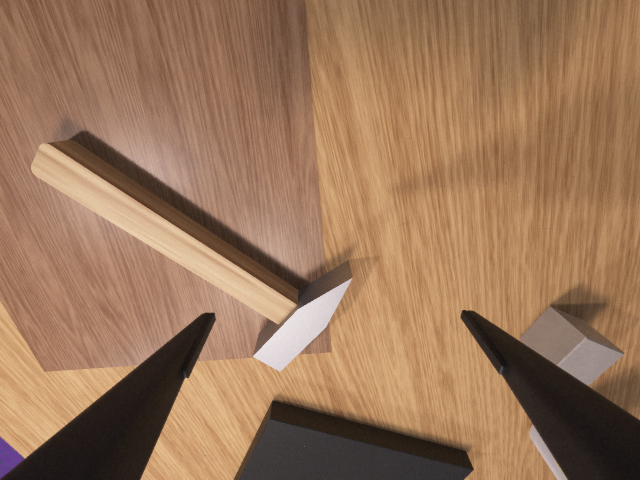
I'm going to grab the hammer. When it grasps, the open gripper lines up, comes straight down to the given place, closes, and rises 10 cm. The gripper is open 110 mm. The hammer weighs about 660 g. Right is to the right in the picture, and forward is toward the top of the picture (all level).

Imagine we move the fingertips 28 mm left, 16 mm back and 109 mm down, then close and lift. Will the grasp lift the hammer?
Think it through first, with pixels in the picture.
Open fingertips: [224, 244] and [362, 244]
Their height above the table: 8 mm
Way in: a finger hits the hammer at [217, 253].
Answer: No
